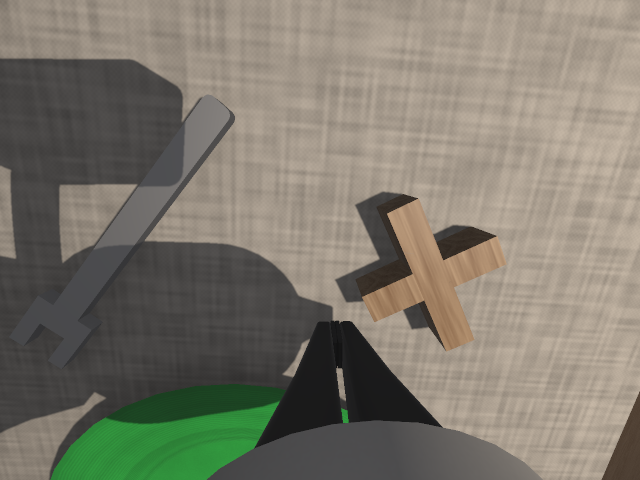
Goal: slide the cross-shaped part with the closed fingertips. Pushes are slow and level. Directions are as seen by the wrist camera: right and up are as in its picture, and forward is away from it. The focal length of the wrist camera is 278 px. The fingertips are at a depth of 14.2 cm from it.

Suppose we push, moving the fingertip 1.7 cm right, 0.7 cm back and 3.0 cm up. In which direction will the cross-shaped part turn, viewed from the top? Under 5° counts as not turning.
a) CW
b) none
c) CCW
a

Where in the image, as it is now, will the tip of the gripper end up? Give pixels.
[371, 275]

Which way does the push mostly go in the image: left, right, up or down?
up

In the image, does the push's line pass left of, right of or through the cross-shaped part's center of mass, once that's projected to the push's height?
Left of it

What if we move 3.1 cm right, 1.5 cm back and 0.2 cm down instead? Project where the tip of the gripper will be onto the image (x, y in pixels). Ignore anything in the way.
[404, 348]

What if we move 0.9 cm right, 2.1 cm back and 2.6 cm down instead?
[359, 407]

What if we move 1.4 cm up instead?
[334, 305]
